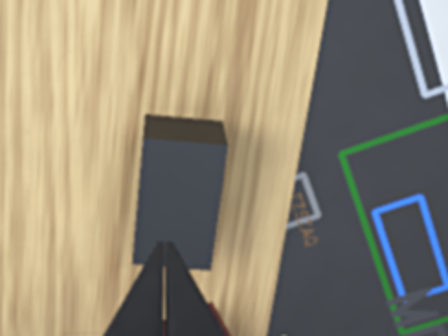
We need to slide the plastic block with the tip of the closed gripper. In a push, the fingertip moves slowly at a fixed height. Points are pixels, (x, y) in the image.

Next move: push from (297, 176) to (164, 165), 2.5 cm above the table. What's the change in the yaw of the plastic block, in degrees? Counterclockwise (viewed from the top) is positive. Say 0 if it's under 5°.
37
